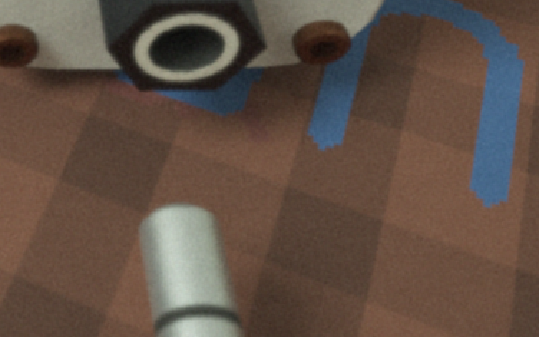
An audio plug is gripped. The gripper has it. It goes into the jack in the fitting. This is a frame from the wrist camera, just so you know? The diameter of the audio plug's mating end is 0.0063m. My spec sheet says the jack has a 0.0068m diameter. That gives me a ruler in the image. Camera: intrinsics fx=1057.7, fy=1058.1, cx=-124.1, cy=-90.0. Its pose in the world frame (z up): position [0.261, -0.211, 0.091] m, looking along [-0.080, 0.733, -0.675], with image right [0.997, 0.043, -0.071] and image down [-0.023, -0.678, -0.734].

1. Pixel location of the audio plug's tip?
(177, 218)
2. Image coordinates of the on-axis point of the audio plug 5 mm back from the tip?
(187, 275)
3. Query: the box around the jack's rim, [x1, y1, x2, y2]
[147, 23, 225, 72]
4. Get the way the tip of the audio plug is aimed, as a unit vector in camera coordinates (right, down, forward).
[0.04, -0.68, 0.73]
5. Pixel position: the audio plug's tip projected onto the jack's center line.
(219, 197)
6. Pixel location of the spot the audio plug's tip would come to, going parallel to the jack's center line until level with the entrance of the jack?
(149, 70)
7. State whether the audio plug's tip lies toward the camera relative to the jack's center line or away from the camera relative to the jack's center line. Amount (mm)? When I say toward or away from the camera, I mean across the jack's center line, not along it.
away, 2.3 mm
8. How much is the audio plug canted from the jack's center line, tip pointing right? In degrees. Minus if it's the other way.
0
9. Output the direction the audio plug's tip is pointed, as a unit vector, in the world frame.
[0.00, 1.00, 0.00]
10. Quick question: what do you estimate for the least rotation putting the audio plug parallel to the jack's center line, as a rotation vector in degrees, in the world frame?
[0, 0, 0]
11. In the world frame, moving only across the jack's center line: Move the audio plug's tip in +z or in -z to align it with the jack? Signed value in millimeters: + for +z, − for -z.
3.0
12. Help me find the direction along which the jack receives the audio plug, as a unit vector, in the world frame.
[0.00, 1.00, 0.00]
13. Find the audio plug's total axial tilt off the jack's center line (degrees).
0°
